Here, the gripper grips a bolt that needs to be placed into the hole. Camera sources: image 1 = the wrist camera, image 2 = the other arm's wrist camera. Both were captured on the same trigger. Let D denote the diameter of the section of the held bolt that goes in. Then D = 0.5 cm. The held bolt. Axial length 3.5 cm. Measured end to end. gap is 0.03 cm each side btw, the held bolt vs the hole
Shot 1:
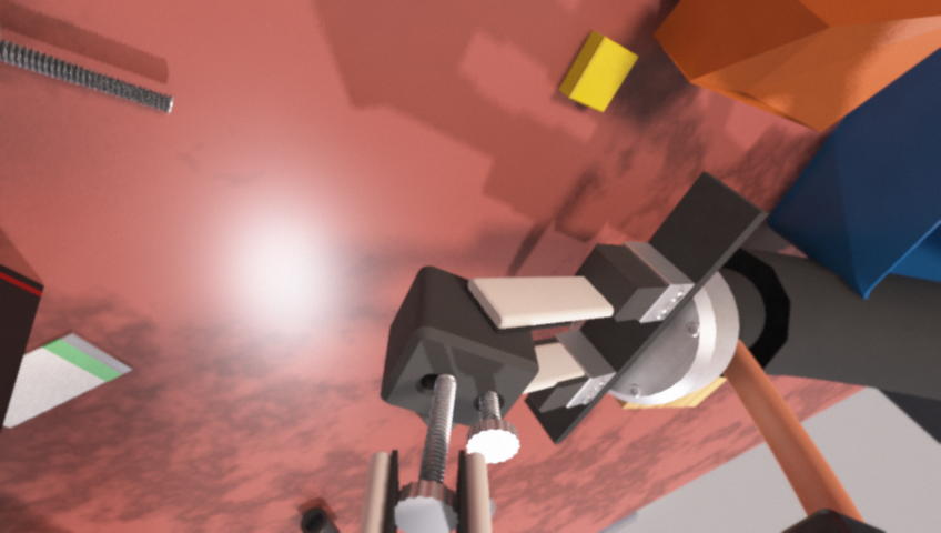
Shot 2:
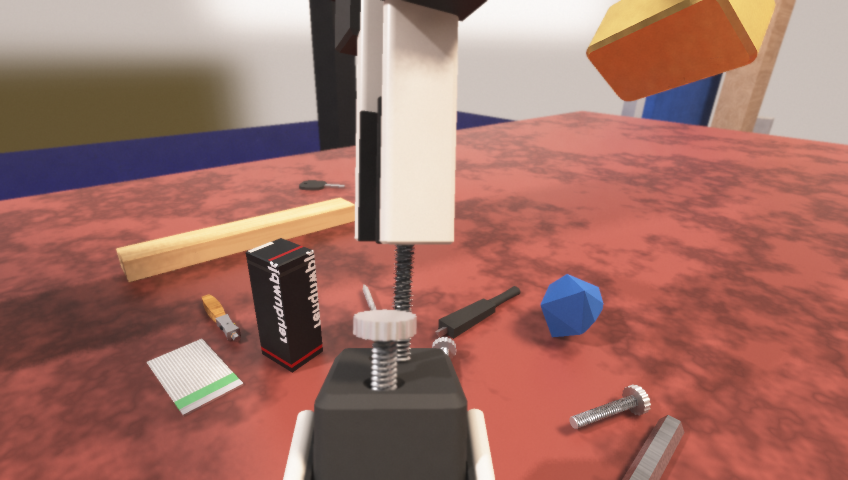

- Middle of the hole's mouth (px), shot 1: (431, 385)
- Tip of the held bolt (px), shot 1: (446, 381)
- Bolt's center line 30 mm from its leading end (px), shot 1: (429, 492)
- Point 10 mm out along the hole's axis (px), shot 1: (430, 418)
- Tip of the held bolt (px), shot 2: (399, 359)
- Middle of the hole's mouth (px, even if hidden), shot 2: (386, 357)
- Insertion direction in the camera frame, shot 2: [-0.02, 1.00, 0.03]
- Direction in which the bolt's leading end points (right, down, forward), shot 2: [-0.04, 0.99, -0.10]
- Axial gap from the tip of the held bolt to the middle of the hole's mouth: 0.4 mm
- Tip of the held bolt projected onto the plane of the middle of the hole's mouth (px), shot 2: (399, 361)
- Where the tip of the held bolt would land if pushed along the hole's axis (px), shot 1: (446, 380)
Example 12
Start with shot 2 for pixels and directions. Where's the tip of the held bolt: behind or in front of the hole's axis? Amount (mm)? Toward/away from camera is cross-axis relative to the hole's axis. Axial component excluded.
In front, 2.5 mm
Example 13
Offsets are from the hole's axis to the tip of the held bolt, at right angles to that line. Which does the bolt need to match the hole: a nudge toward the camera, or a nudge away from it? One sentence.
It needs a nudge away from the camera.
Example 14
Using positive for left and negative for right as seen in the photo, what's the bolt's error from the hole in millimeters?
-3.0 mm
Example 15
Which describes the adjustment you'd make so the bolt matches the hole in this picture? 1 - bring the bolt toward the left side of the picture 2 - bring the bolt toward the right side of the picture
1
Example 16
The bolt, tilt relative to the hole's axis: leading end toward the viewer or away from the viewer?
Toward
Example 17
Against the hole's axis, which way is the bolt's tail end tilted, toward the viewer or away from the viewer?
Away
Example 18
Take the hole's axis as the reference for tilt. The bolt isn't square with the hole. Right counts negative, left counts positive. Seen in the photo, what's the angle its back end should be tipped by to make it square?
2°
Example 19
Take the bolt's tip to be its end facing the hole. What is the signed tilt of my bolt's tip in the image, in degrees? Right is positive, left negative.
-2°
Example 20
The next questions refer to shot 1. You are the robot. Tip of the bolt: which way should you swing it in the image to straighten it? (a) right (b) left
b
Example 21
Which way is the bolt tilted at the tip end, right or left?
Right
